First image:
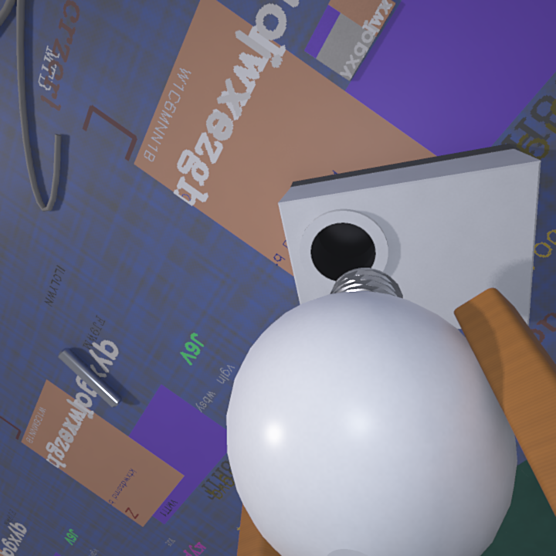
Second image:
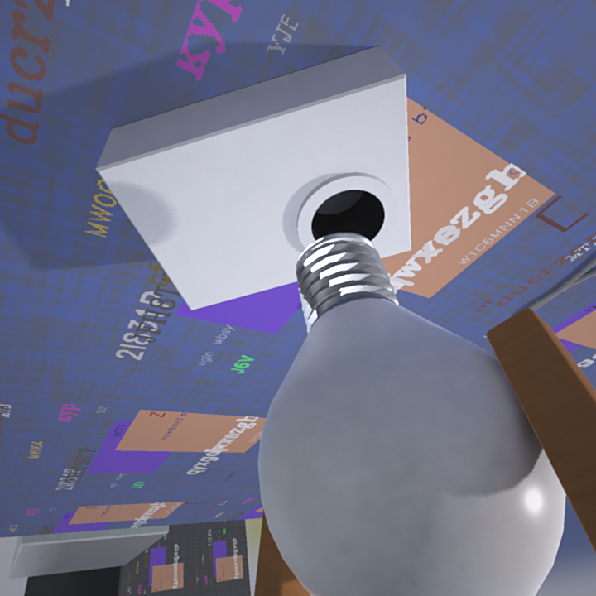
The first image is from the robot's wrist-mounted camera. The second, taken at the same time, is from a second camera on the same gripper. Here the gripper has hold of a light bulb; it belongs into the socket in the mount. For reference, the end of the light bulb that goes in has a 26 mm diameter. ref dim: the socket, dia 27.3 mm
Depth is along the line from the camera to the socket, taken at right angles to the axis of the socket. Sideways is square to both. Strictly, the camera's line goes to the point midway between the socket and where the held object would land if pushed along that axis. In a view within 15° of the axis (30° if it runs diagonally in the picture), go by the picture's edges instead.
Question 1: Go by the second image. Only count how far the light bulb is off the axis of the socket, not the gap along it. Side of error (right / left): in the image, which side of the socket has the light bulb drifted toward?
Left
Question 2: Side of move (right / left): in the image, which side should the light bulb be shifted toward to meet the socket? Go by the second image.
Right
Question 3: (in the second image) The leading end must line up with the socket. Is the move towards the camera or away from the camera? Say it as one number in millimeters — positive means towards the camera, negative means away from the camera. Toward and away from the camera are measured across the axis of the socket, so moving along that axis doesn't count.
-9
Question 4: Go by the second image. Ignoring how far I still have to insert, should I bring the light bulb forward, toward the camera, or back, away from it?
I should bring it back.
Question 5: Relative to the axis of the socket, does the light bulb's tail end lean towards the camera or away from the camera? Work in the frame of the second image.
away
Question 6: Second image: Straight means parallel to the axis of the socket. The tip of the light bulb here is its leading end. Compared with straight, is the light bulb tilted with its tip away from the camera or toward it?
It's tilted with its tip toward the camera.
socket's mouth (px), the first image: (342, 253)
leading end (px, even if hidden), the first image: (365, 299)
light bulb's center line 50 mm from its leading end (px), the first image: (361, 393)
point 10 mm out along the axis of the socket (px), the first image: (340, 263)
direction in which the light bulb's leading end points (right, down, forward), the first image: [0.23, -0.40, 0.89]
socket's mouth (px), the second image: (348, 223)
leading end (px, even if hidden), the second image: (336, 263)
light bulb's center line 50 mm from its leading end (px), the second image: (384, 418)
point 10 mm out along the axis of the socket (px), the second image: (354, 239)
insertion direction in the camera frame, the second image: [-0.14, -0.71, 0.69]
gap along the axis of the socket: 27 mm
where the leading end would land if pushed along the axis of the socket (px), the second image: (319, 213)
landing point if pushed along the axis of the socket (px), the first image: (366, 267)
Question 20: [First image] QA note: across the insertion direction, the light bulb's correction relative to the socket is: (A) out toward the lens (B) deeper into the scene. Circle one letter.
A
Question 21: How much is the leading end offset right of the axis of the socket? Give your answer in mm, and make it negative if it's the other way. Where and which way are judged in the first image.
11
